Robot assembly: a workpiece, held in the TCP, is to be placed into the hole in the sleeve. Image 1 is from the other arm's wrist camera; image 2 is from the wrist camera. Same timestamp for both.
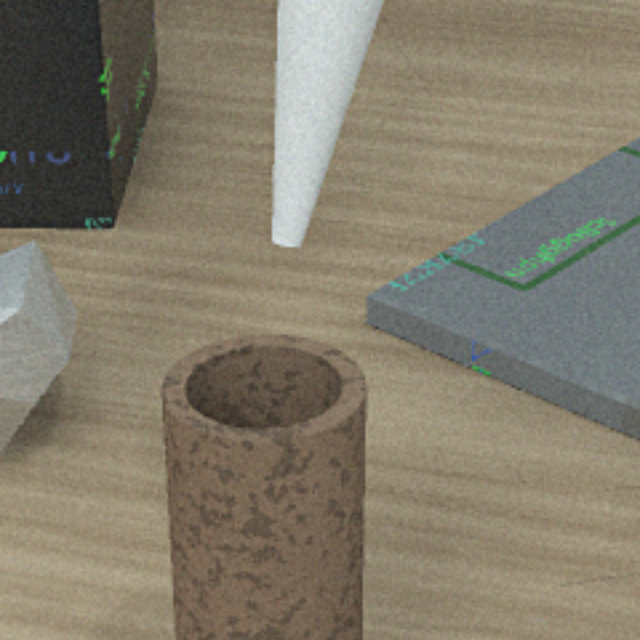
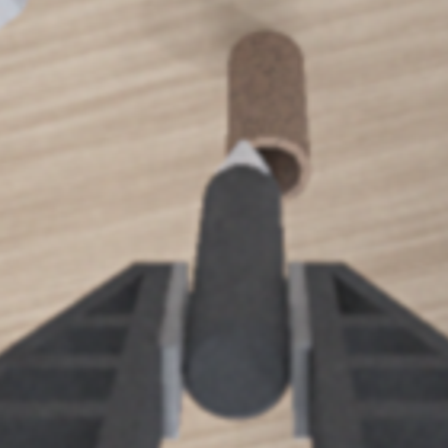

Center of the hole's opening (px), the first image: (263, 386)
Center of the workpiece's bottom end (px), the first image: (286, 243)
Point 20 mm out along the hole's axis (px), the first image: (258, 115)
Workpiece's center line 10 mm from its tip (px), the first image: (311, 100)
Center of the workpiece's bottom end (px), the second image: (244, 147)
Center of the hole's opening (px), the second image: (268, 172)
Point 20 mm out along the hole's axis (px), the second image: (270, 247)
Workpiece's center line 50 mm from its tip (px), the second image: (240, 250)
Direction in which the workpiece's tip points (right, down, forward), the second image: [0.00, -0.32, 0.95]
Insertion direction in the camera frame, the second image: [-0.01, -0.63, 0.77]
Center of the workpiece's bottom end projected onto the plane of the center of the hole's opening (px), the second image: (244, 127)
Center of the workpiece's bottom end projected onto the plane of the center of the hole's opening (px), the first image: (287, 315)
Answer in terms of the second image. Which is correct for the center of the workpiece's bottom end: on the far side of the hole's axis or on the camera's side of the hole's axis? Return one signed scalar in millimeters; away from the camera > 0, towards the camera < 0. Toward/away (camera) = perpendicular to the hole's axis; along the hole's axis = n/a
-9.5
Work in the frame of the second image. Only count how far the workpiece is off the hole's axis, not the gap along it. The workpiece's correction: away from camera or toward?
Away from the camera.
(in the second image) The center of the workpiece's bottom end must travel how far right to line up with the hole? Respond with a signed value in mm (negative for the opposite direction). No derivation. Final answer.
+4.1
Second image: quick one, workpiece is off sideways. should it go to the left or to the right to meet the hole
to the right
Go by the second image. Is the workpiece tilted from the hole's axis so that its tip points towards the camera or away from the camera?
Away
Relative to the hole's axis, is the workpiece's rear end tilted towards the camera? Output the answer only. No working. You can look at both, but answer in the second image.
Yes
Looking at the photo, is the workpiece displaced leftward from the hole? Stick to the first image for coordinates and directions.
No
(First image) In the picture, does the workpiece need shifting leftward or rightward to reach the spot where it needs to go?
It needs shifting leftward.
